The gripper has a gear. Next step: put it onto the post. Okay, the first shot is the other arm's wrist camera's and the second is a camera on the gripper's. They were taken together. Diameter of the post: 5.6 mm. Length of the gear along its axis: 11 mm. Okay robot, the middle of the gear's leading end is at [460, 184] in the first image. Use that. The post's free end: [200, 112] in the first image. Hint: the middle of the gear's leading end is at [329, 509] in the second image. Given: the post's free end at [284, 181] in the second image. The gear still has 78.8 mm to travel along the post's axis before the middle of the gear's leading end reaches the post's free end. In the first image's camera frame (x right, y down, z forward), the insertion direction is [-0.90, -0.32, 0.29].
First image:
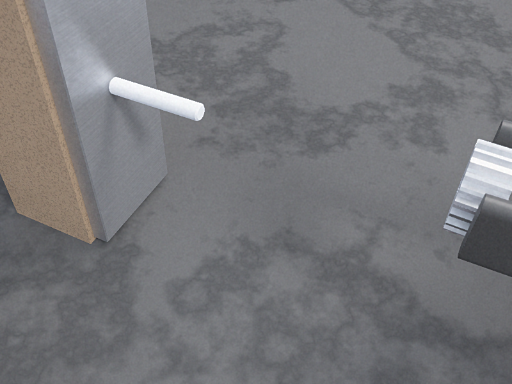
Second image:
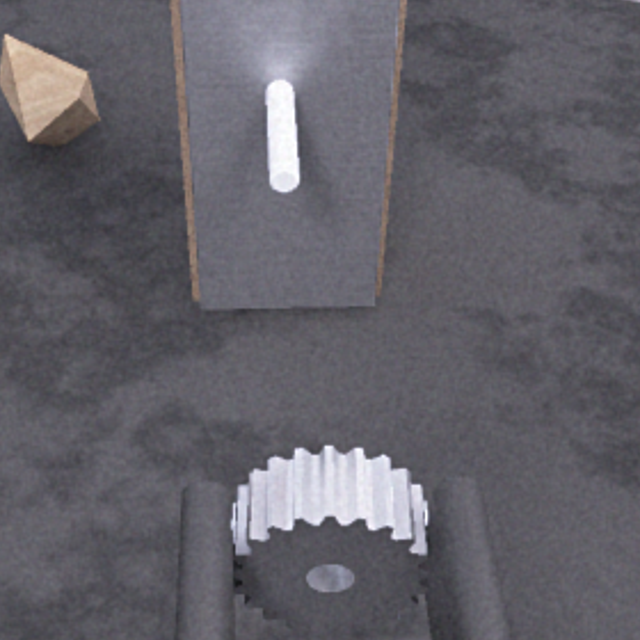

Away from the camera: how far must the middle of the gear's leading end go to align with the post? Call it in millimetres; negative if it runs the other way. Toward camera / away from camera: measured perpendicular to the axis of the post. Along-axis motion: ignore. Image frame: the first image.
-2.7
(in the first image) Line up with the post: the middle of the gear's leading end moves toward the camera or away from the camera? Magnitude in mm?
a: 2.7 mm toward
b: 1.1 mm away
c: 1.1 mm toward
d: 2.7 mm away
a
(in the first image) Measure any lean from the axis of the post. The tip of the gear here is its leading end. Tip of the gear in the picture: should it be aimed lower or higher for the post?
lower
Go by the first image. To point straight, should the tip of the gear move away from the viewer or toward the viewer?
toward
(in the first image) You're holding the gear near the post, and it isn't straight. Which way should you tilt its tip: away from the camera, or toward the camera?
toward
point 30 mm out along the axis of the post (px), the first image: [289, 141]
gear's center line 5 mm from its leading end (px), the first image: [478, 190]
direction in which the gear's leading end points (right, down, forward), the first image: [-0.88, -0.35, 0.32]
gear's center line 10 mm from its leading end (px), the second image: [330, 569]
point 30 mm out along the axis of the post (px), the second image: [289, 283]
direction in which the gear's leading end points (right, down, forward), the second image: [0.04, -0.72, 0.69]
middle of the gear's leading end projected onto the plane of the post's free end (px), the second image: [304, 180]
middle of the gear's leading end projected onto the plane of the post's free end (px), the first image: [206, 105]
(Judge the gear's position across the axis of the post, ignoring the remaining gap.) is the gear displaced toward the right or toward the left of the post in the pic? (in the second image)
toward the right
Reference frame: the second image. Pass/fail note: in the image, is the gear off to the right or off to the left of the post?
Off to the right
